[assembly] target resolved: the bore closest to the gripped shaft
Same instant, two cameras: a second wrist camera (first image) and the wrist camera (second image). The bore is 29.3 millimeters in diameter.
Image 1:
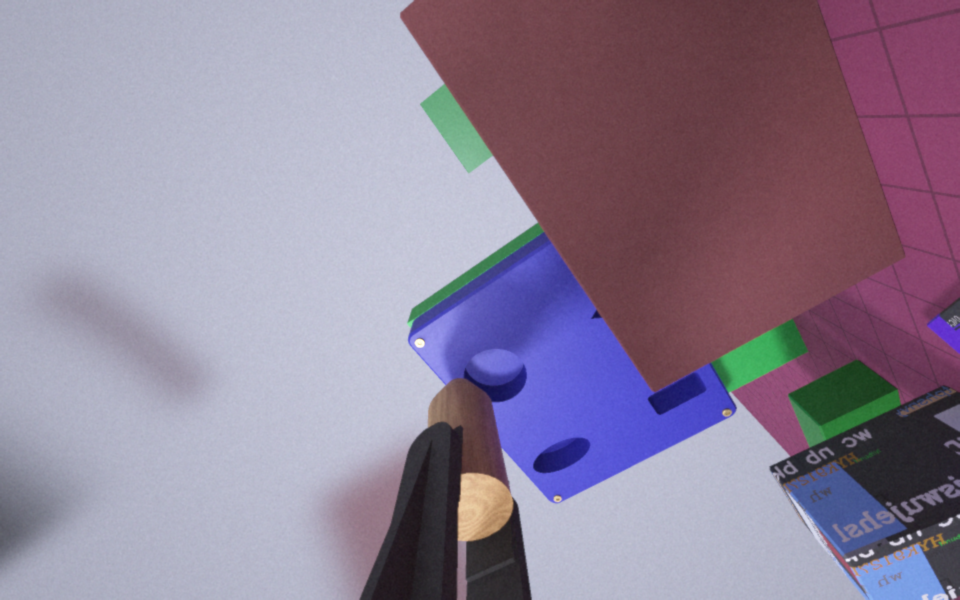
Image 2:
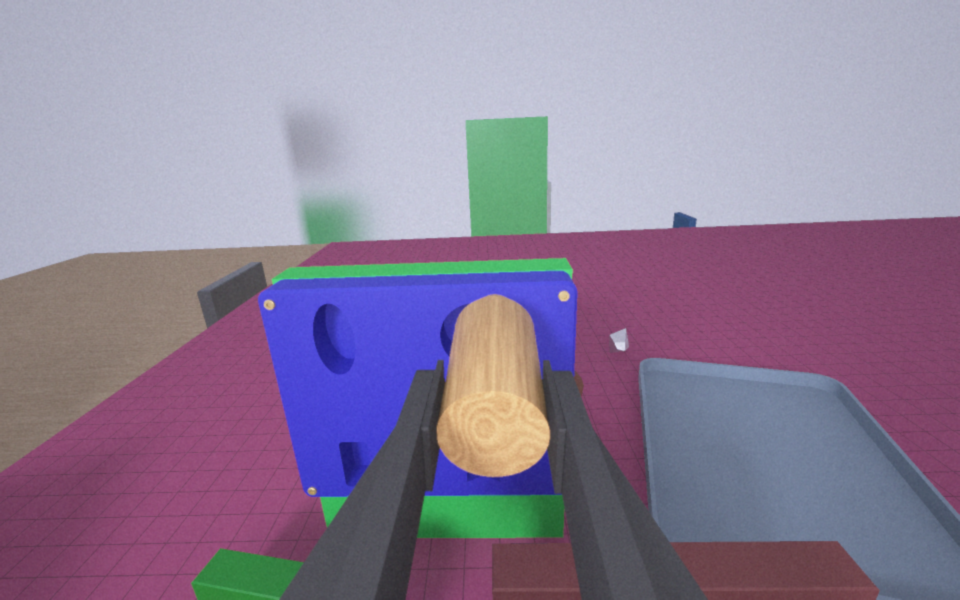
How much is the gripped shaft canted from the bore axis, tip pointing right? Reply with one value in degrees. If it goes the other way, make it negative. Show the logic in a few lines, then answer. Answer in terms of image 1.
Tip at [458, 390]
50 mm back along its center line: [466, 473]
If it were straight, that would be at [453, 478]
The difference has a component of 12.7 px right
At about 2.96 px/mm, that's 12.7 / 2.96 = 4.3 mm
Its tail end leans asin(4.3 / 50) = 5° that way, so its tip points left
Answer: -5
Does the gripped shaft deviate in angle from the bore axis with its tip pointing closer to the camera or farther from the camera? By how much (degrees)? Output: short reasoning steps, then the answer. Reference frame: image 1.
If it were straight, the gripped shaft would be seen about 36° from end-on
It's seen about 33° from end-on
Its tail end leans 36 - 33 = 3° closer to the camera, so its tip points farther from the camera
Answer: 3° farther
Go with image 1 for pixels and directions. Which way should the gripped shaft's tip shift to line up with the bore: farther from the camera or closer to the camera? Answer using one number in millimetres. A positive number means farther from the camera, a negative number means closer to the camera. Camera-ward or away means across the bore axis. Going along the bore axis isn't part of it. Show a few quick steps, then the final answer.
Image 1: tip at [458, 390], bore at [495, 376]
Image 2: tip at [494, 309], bore at [476, 336]
Let g be the gap along the axis, d the offset away from image 1's camera, and s the offset to the right in image 1
s ≈ -16.5 mm
In image 1 it looks 5.0 mm out along the axis: 0.56 g + 0.83 d + 0.06 s = 5.0
In image 2 it looks -10.5 mm out along the axis: 0.44 g - 0.43 d + 0.79 s = -10.5
Solving: g = 7.7 mm, d = 2.0 mm
Answer: -2.0
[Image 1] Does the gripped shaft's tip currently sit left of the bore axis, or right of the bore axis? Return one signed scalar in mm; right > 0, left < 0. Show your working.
Tip at [458, 390], bore at [495, 376]
Gap along the axis ≈ 7.8 mm
Pushed straight in, it lands at [459, 380]
Its miss has a component of 35.8 px left
Scale that way ≈ 2.16 px/mm
Offset = 35.8 / 2.16 = 16.6 mm
Answer: -16.6
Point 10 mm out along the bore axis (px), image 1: [496, 389]
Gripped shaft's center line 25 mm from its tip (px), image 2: [494, 346]
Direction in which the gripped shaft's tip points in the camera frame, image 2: [0.04, -0.44, 0.90]
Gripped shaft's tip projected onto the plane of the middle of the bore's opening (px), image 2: [494, 302]
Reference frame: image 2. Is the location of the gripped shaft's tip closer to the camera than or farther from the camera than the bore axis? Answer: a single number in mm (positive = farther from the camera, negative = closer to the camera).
-15.2
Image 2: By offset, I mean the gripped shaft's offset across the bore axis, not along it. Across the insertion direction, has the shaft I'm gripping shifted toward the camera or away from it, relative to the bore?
It has shifted toward the camera.
